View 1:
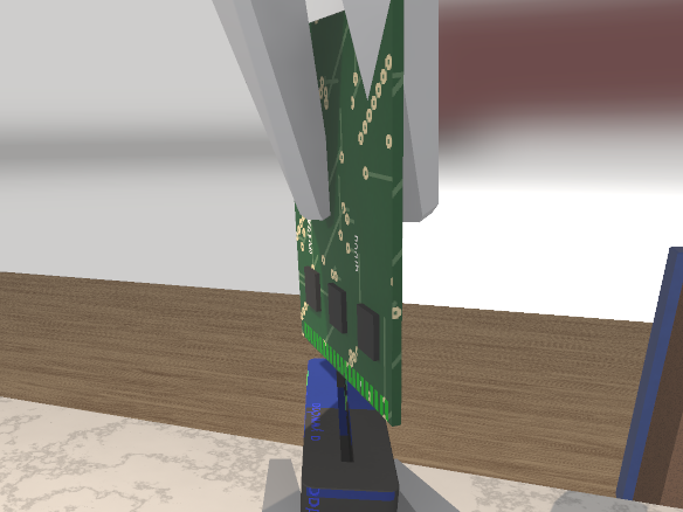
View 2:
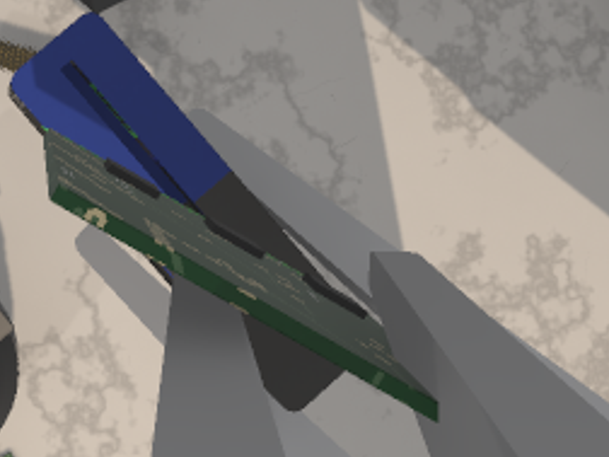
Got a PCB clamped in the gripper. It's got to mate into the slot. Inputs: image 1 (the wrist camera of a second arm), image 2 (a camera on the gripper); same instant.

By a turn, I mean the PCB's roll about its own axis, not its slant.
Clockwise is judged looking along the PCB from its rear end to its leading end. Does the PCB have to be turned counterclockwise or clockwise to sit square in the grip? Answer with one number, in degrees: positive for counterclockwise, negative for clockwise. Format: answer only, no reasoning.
29.6
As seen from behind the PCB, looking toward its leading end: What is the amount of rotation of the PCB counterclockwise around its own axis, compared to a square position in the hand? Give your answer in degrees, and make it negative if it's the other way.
-29.6
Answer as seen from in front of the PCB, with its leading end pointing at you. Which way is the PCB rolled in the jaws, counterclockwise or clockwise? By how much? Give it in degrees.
Counterclockwise, 29.6°
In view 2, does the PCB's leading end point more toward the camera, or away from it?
Away
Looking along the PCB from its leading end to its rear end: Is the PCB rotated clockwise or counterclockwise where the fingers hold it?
Counterclockwise
